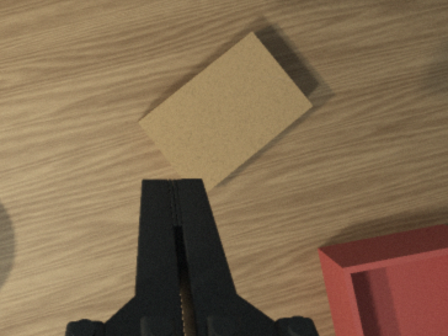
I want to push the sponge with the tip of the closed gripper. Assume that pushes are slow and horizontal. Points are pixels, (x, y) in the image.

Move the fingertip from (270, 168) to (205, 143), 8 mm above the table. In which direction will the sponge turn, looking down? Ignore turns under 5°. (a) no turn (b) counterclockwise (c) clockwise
c
